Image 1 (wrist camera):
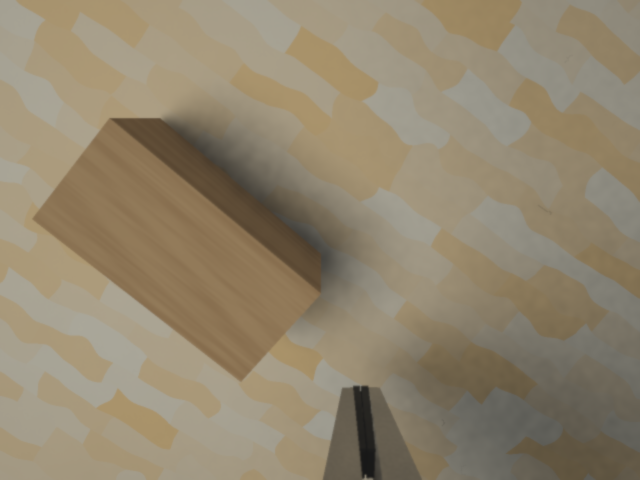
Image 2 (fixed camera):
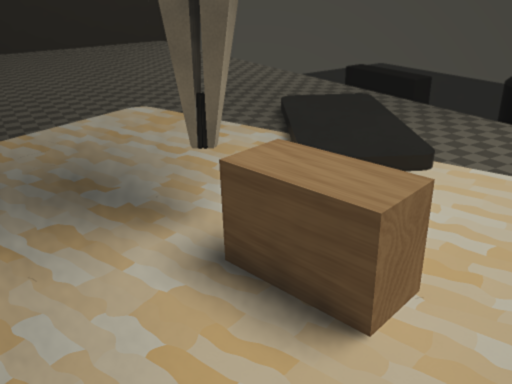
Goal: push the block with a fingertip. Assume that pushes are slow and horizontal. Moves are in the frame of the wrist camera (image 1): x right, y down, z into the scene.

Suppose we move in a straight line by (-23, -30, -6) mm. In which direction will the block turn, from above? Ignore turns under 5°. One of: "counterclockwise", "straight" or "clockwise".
counterclockwise
